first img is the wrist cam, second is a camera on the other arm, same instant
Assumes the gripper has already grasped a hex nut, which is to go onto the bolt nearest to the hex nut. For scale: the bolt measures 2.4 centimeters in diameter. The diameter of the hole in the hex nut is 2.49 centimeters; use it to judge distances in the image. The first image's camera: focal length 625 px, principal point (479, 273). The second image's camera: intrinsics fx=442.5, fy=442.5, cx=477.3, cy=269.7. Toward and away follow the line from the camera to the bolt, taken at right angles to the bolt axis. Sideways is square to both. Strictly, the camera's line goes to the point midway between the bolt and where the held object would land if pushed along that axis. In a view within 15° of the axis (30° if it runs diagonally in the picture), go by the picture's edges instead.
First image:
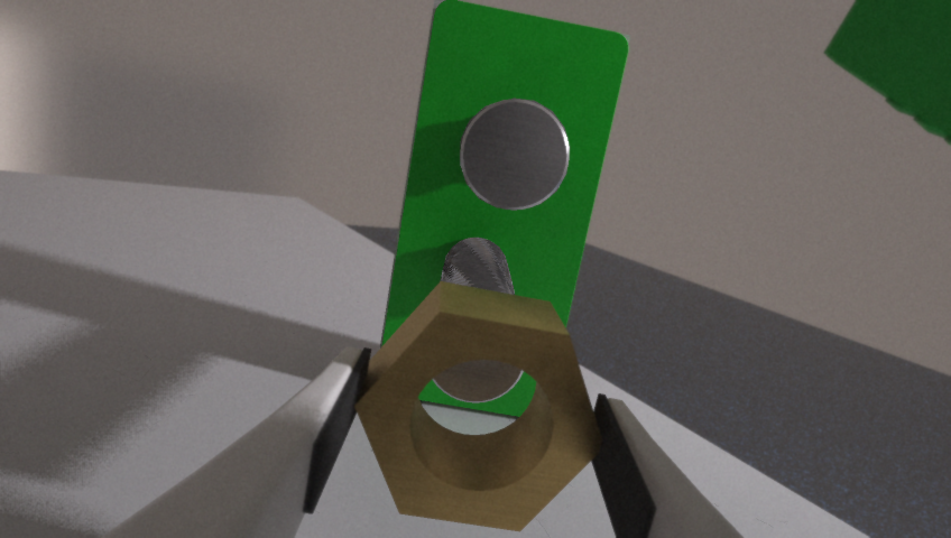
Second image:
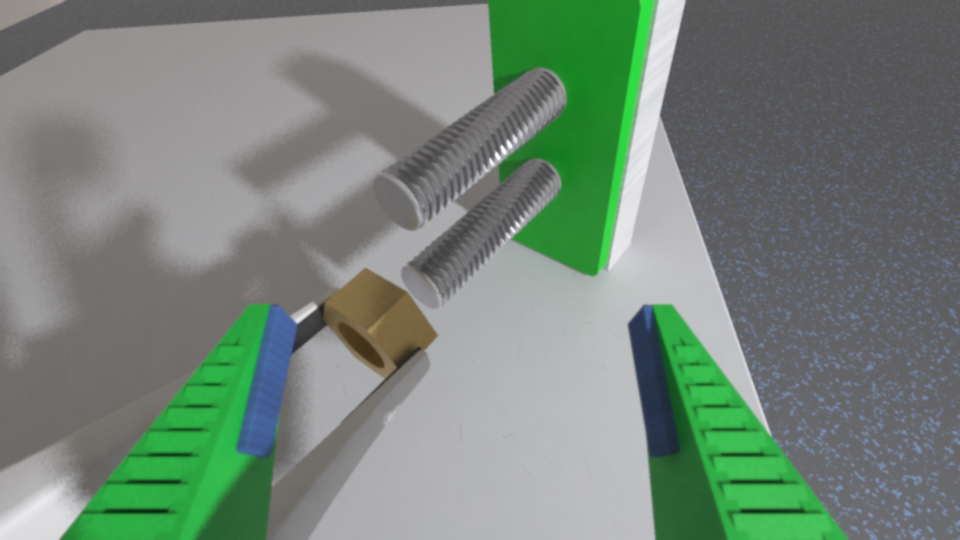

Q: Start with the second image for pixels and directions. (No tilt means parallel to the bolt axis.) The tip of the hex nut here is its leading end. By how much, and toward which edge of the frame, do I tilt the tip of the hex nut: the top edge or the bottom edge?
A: 2° toward the bottom edge

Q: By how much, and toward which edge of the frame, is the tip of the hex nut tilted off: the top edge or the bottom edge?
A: 2° toward the top edge

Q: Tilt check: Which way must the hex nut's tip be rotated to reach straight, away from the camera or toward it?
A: The tip must be rotated 2° toward the camera.

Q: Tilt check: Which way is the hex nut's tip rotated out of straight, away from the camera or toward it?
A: The tip is rotated 2° away from the camera.

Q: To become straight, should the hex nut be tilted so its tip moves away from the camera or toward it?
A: It should be tilted so its tip moves toward the camera.
